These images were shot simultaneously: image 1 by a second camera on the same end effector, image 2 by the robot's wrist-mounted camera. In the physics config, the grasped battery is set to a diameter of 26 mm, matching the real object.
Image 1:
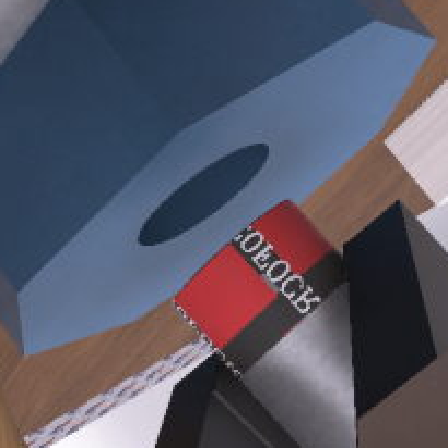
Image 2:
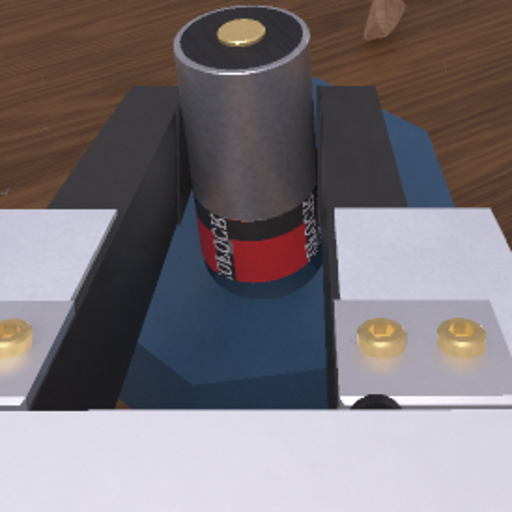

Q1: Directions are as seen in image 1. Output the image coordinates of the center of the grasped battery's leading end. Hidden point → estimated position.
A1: (231, 250)
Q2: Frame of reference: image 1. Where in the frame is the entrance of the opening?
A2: (205, 195)
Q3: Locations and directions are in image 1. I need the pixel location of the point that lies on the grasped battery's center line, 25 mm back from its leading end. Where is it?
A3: (333, 363)
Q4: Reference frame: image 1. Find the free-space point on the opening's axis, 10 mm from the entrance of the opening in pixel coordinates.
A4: (239, 240)
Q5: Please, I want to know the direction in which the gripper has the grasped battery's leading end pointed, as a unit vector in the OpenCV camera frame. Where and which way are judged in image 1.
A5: [-0.67, -0.74, 0.06]
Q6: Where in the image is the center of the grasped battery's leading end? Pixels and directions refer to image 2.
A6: (261, 237)
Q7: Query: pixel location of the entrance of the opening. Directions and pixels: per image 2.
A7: (264, 246)
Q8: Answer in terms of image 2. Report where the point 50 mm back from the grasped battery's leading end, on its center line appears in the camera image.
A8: (241, 35)
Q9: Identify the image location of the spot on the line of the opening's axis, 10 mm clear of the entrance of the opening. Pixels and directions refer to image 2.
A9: (263, 216)
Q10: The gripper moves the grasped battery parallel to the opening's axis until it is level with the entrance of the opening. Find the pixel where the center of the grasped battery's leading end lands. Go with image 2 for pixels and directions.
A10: (262, 274)
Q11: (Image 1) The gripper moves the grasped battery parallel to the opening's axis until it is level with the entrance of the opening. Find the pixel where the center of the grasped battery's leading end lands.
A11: (187, 194)
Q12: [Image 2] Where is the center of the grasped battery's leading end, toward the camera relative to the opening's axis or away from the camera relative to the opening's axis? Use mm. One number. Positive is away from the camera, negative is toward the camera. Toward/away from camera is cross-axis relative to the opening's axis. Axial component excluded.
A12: -8
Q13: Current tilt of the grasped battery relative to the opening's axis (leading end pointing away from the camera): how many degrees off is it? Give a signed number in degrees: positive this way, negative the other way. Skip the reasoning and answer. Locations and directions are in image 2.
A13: -7
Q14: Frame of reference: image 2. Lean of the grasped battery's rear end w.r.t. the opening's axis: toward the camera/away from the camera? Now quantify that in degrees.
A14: Away, 7 degrees
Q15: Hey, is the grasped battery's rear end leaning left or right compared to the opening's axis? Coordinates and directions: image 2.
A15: Left
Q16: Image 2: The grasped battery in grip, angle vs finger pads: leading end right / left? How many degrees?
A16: Right, 3 degrees
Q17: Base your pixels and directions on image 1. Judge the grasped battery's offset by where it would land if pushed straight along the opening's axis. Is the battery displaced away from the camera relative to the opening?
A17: No
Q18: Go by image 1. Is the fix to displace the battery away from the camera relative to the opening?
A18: Yes
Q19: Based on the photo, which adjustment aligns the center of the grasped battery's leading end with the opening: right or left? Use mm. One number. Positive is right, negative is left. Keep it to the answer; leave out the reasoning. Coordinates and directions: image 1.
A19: +2
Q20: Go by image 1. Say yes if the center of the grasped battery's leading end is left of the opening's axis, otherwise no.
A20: Yes
